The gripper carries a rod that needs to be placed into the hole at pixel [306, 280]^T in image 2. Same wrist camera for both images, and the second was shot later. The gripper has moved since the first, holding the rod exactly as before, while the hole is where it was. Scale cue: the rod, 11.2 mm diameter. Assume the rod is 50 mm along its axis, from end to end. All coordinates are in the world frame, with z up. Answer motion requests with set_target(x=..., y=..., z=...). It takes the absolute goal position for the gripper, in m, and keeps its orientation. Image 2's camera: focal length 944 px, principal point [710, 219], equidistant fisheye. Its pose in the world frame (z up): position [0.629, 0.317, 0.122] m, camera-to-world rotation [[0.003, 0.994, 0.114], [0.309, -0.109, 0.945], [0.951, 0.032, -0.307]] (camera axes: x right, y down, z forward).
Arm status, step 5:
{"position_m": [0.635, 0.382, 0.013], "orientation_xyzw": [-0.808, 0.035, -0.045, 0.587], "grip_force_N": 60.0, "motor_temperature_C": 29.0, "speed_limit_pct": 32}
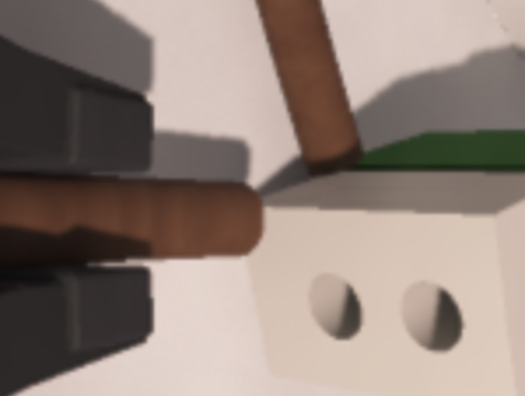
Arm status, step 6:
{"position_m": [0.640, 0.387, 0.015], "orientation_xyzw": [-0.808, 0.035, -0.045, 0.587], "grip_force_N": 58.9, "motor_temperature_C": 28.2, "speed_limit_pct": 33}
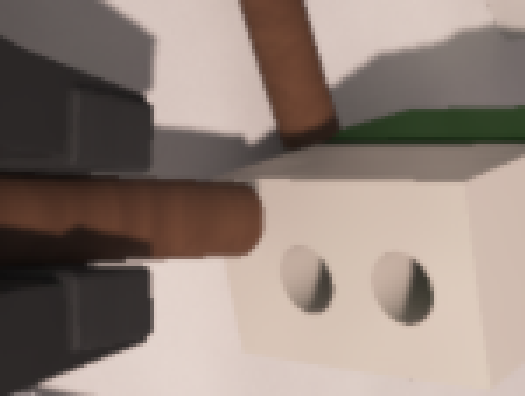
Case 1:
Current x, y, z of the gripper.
[0.640, 0.387, 0.015]

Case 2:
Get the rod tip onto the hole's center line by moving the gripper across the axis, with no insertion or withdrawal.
set_target(x=0.652, y=0.389, z=0.019)

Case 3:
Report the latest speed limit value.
33%

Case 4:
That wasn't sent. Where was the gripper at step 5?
[0.635, 0.382, 0.013]

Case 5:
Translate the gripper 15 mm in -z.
set_target(x=0.640, y=0.387, z=0.000)
